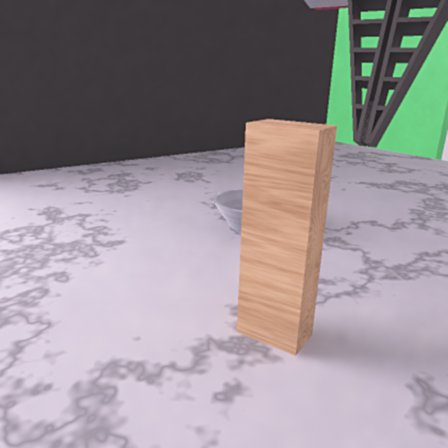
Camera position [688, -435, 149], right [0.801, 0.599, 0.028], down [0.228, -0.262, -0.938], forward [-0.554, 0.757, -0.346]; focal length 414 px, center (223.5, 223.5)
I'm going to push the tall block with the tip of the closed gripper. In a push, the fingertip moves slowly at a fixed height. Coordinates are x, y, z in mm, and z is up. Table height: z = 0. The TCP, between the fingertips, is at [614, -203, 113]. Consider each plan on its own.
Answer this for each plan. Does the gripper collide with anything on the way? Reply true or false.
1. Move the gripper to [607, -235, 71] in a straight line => true
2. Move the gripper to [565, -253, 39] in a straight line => true
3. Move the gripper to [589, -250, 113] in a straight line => true
